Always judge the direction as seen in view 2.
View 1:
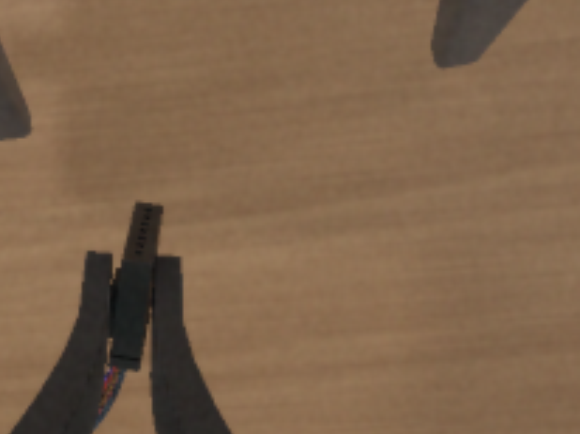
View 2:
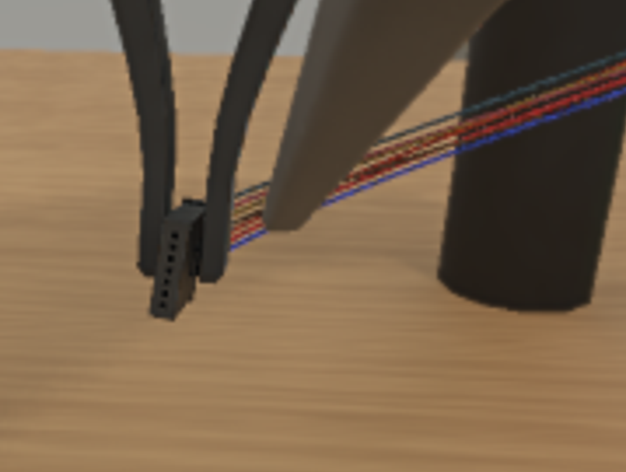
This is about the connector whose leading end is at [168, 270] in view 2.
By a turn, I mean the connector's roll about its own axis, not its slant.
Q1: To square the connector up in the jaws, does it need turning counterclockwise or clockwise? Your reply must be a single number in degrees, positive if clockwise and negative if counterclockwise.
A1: -5.4
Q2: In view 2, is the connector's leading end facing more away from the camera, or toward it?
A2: Toward
